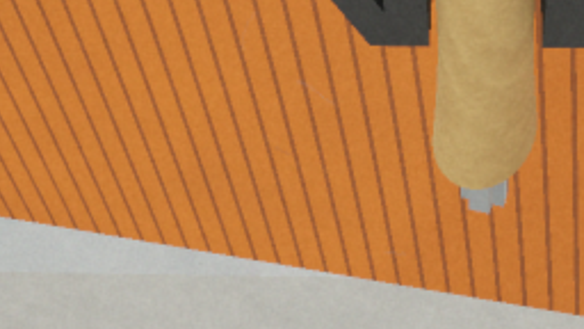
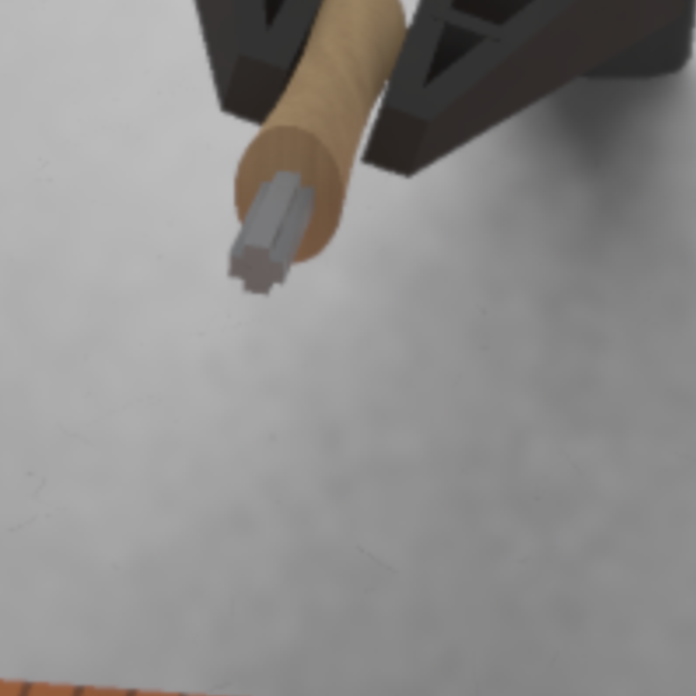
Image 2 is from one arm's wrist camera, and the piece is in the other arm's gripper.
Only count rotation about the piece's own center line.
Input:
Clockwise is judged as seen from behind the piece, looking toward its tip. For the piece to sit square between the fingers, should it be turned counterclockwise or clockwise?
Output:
Counterclockwise

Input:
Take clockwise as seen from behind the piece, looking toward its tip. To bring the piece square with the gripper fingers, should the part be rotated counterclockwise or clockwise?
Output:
Counterclockwise

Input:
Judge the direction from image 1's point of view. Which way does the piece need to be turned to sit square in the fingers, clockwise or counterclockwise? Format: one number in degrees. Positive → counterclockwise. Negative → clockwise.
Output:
+14

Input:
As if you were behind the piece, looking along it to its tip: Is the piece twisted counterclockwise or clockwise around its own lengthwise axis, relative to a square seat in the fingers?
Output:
Clockwise

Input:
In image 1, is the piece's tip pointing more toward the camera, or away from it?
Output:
Away
